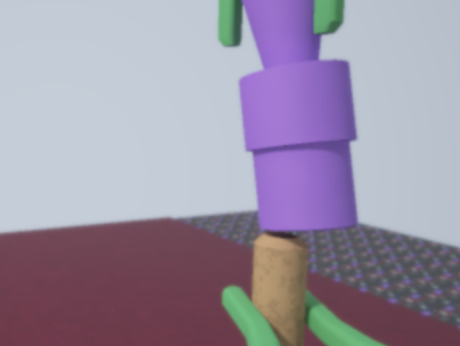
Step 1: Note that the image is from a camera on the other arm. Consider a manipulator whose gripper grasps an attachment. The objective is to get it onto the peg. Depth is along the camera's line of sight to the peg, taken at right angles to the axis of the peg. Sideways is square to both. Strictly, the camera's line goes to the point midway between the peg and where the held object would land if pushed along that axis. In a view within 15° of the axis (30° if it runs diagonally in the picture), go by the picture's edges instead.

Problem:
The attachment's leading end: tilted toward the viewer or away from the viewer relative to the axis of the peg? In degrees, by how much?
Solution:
Toward, 5°
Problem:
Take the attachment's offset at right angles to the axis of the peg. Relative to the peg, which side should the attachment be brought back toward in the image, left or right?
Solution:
Left
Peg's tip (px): (280, 235)
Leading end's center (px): (307, 226)
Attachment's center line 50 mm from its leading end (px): (285, 10)
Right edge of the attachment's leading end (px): (358, 224)
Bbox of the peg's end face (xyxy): [263, 231, 298, 238]
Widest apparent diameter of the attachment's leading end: 99 px
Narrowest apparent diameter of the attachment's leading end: 9 px
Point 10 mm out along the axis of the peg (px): (282, 191)
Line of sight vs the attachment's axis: 84°
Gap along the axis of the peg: 2.2 mm
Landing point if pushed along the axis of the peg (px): (306, 235)
